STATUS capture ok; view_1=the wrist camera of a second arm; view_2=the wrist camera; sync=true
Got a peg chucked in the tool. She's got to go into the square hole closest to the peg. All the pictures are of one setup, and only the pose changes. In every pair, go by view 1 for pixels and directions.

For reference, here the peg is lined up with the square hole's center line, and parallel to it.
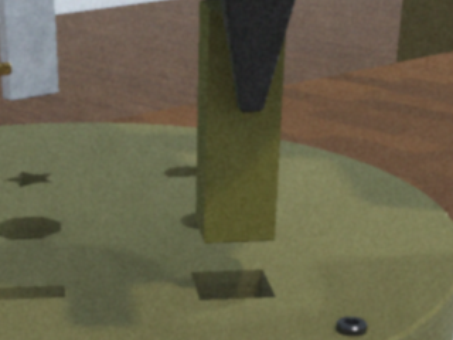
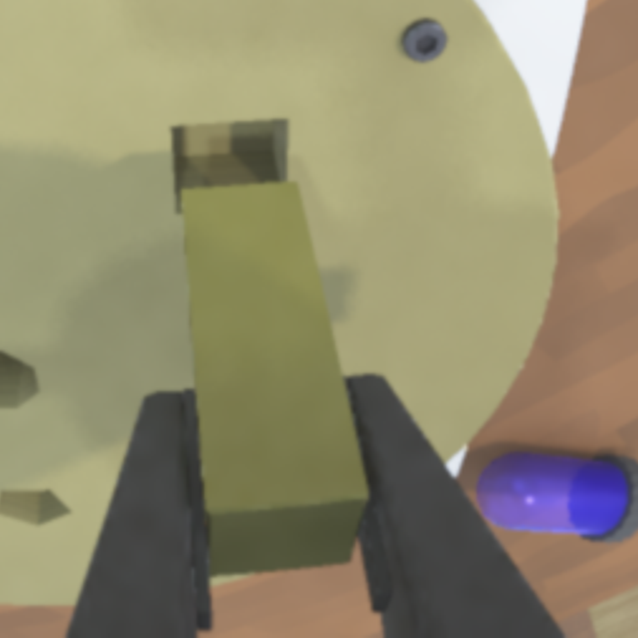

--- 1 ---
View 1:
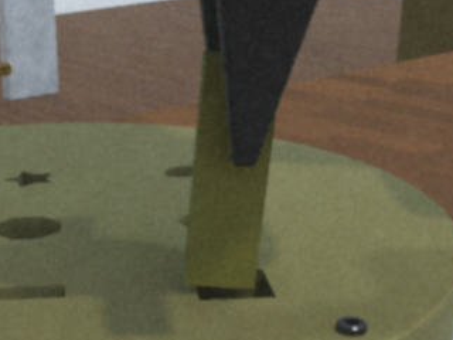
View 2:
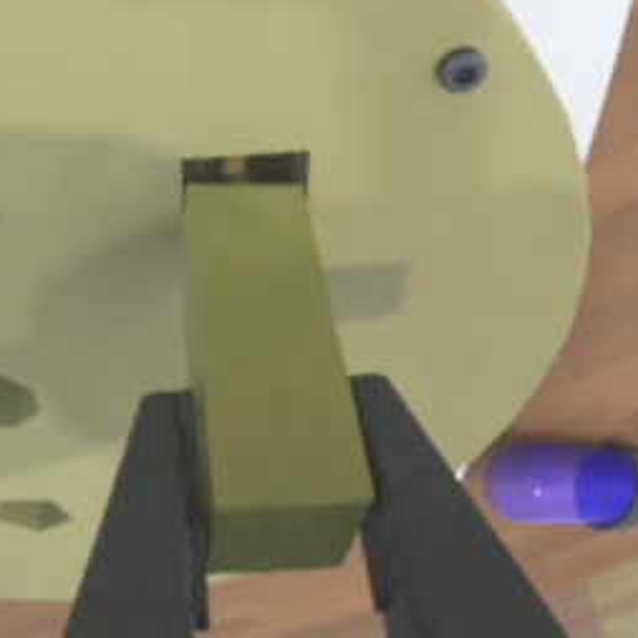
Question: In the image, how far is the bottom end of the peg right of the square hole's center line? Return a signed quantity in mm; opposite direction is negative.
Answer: -3
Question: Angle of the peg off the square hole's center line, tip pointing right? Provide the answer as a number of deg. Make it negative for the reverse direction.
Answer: -4
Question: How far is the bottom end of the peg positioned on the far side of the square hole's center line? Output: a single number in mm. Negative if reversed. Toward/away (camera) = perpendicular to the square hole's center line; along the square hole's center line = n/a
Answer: 0

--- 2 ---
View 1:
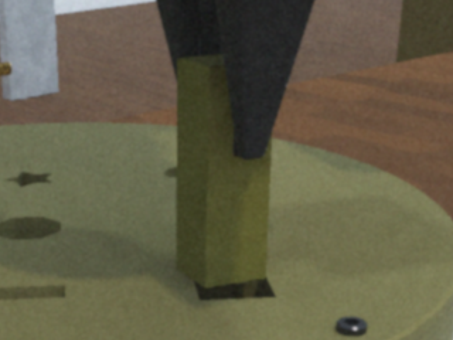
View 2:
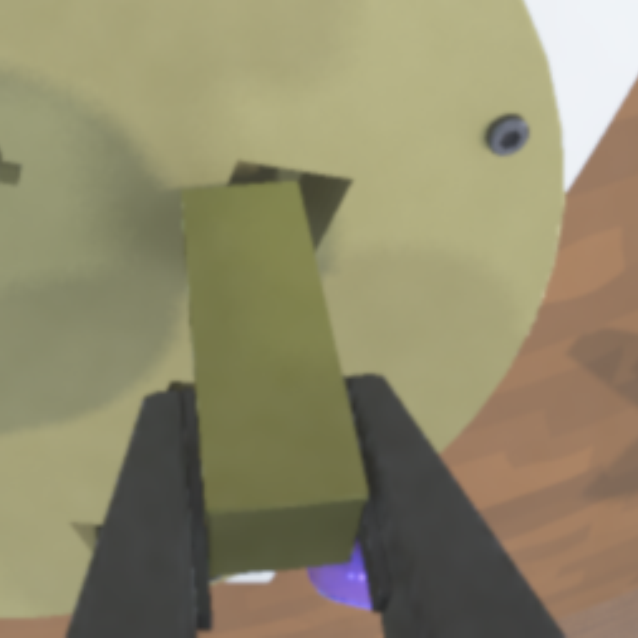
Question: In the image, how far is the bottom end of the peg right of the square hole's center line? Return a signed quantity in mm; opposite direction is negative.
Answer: -2
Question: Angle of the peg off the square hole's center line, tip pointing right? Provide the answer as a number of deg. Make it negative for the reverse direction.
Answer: 0
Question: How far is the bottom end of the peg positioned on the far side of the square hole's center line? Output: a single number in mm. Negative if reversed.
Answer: 4

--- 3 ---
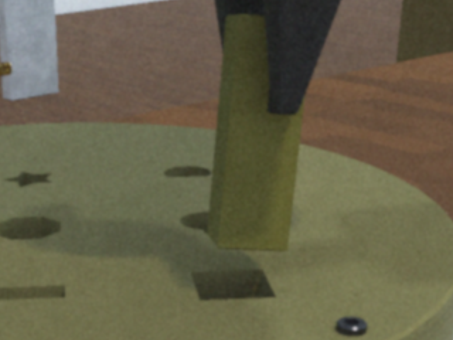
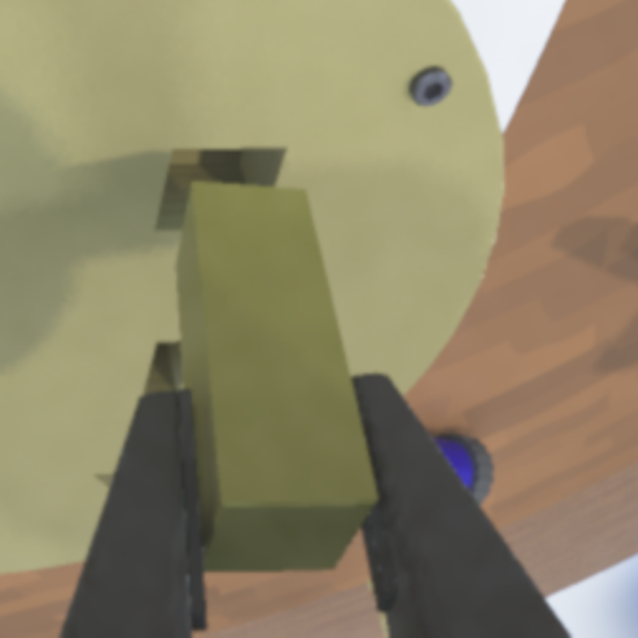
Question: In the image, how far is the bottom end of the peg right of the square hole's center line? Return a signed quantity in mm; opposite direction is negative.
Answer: 2
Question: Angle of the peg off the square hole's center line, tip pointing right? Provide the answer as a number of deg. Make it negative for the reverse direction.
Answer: -3
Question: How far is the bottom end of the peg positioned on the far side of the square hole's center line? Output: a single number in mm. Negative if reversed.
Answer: 0

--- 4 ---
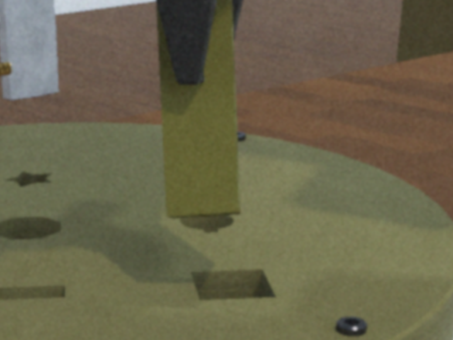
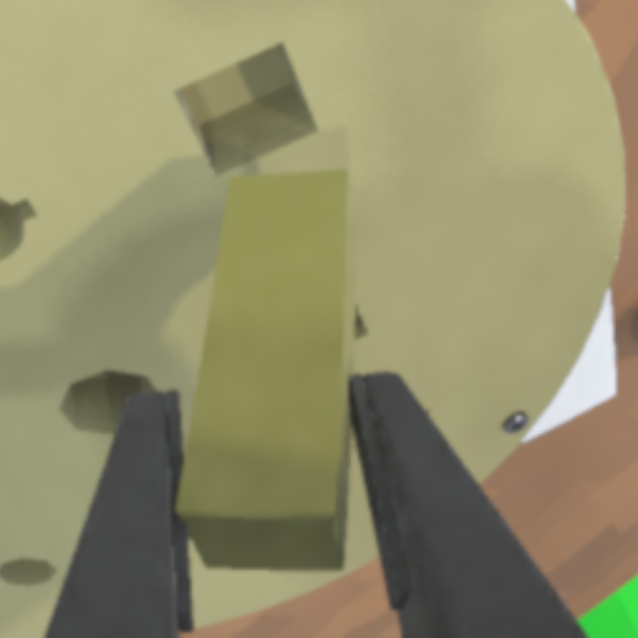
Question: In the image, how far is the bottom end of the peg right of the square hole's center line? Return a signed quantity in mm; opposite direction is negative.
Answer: -6
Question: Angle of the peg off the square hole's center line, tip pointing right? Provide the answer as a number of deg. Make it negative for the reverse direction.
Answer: 4
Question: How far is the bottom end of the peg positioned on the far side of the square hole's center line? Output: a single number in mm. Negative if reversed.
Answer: -1

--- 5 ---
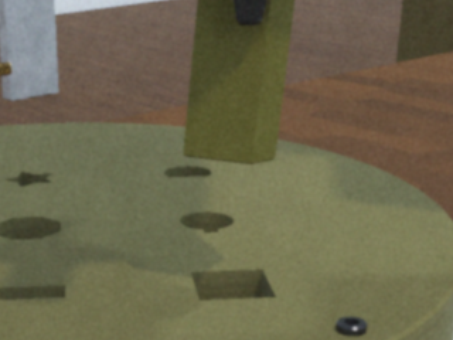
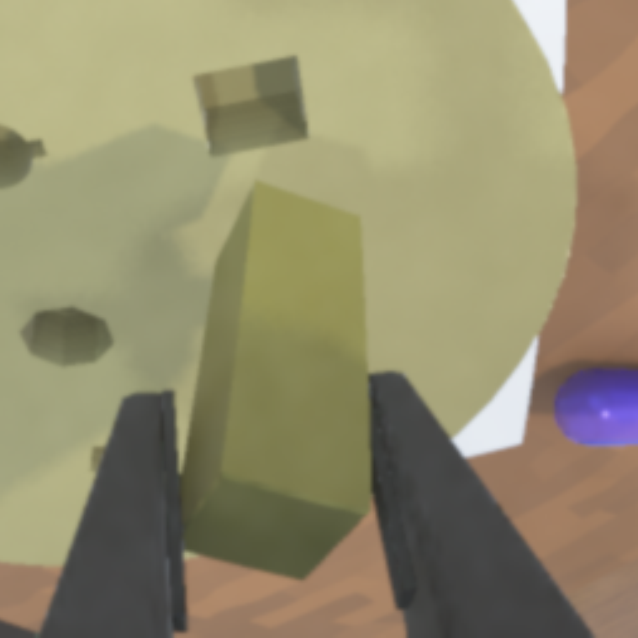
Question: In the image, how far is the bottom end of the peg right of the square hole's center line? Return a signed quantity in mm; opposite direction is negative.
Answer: -1
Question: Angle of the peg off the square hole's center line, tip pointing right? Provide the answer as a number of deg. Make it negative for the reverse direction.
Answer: -4
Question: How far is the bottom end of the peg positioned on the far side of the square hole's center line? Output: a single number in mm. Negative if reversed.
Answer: -1
